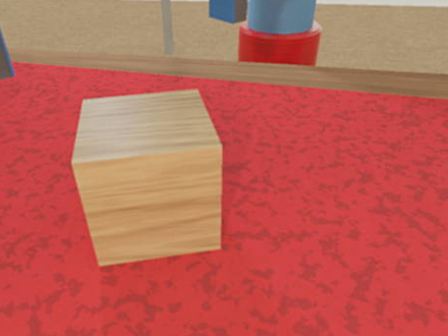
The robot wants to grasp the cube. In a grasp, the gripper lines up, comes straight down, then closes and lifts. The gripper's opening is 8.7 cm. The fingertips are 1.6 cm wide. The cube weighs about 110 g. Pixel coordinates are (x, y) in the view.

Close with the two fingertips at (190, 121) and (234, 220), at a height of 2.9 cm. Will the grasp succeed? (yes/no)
yes
